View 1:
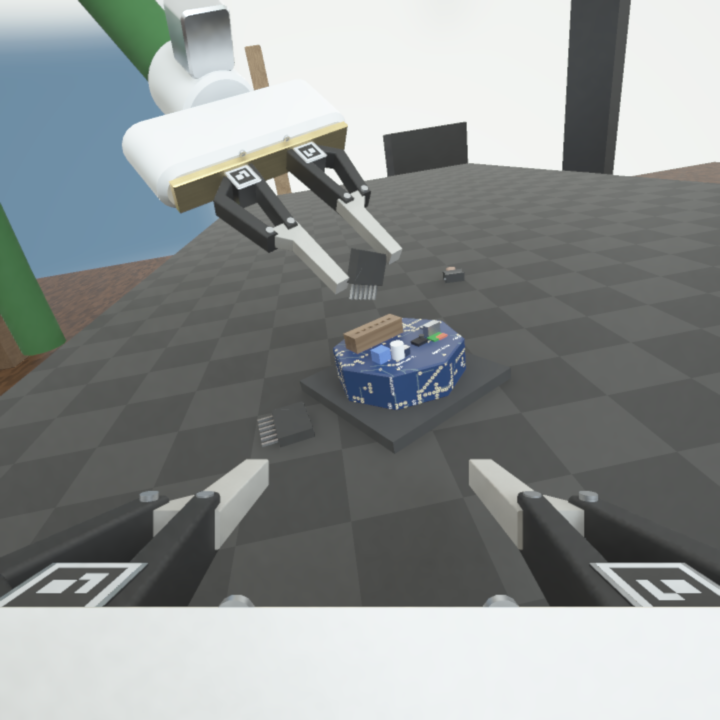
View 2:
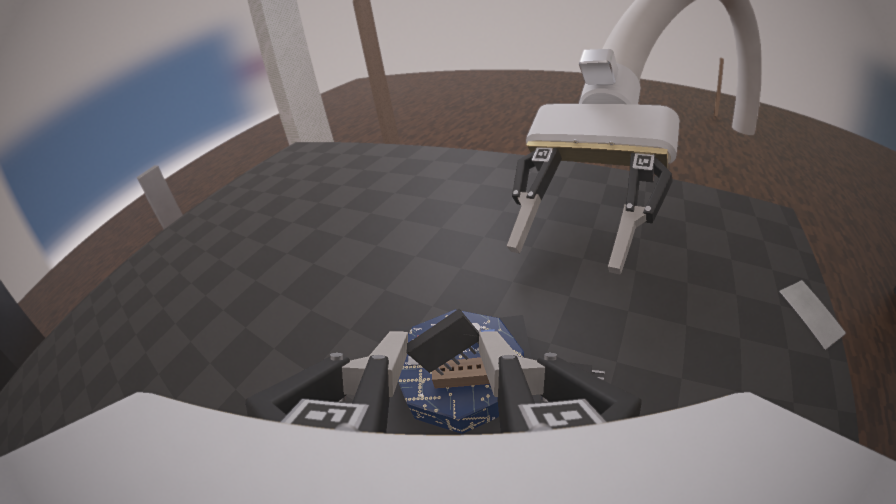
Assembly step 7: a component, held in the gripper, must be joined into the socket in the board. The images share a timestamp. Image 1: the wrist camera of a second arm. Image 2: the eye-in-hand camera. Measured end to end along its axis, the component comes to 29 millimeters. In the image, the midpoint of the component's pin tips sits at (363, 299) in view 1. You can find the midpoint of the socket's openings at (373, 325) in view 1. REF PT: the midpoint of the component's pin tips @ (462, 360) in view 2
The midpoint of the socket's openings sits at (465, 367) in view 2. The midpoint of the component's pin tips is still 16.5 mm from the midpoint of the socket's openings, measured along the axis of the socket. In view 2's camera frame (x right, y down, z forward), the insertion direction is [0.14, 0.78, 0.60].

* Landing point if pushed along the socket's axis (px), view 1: (366, 323)
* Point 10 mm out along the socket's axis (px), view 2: (463, 357)

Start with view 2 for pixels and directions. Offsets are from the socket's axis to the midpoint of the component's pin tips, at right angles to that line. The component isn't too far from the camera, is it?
No, it isn't.

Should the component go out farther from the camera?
Yes

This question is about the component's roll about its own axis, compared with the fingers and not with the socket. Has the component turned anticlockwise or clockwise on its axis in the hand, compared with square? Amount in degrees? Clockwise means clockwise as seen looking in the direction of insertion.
Anticlockwise, 19°
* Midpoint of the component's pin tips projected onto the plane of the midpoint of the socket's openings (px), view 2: (465, 377)

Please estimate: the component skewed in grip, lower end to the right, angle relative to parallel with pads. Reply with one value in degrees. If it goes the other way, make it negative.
+30

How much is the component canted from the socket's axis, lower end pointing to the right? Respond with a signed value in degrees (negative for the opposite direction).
+22

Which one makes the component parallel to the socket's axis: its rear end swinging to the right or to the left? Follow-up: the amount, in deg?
Right, 22°
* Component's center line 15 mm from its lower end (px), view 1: (366, 275)
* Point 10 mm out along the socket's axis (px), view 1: (370, 310)
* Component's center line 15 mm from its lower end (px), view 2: (448, 346)
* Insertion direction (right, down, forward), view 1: [0.14, 0.88, 0.44]

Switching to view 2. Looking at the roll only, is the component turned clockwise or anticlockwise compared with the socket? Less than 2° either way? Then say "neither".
Anticlockwise

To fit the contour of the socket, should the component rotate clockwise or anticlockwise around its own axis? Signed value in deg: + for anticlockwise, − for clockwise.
-19
